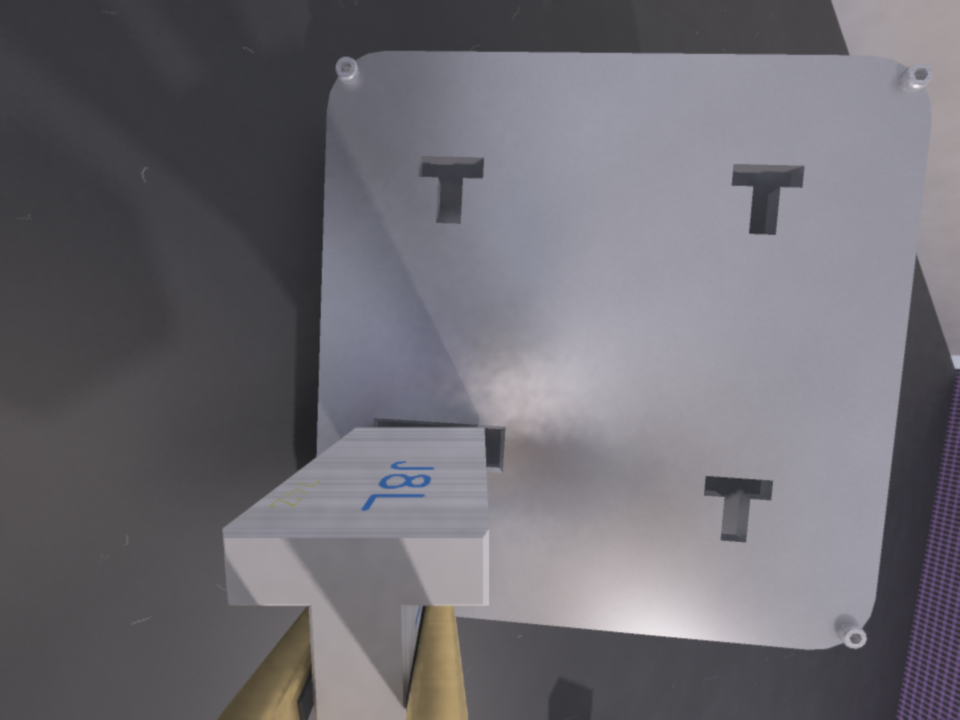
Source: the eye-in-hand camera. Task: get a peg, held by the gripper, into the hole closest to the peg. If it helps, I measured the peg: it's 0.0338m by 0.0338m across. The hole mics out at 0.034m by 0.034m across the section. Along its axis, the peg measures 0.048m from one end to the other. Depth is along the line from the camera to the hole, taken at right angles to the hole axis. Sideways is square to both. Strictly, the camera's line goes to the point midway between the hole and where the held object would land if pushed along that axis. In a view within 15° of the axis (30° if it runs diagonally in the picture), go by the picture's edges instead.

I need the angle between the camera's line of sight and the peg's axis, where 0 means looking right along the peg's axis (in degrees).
27
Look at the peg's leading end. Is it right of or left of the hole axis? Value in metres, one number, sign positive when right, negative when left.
-0.0033
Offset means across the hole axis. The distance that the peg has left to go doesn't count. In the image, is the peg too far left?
Yes
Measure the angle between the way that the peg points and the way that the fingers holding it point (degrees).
8
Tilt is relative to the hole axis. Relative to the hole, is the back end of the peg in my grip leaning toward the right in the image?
Yes
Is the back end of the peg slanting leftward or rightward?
It slants rightward.
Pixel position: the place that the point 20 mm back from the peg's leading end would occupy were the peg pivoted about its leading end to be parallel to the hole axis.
[400, 526]
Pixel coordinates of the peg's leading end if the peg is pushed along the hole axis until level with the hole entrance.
[422, 486]
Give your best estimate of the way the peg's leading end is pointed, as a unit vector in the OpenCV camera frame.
[0.00, -0.10, 1.00]
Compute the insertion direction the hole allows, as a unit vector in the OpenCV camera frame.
[0.05, -0.05, 1.00]
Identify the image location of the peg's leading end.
[421, 488]
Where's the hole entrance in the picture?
[435, 487]
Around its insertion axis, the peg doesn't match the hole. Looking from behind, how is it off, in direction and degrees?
Counter-clockwise by 3°
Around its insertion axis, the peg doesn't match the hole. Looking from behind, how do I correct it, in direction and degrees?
Clockwise by 3°
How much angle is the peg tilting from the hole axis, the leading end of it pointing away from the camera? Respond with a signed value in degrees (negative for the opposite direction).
-1
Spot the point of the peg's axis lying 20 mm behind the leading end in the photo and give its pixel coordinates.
[405, 530]
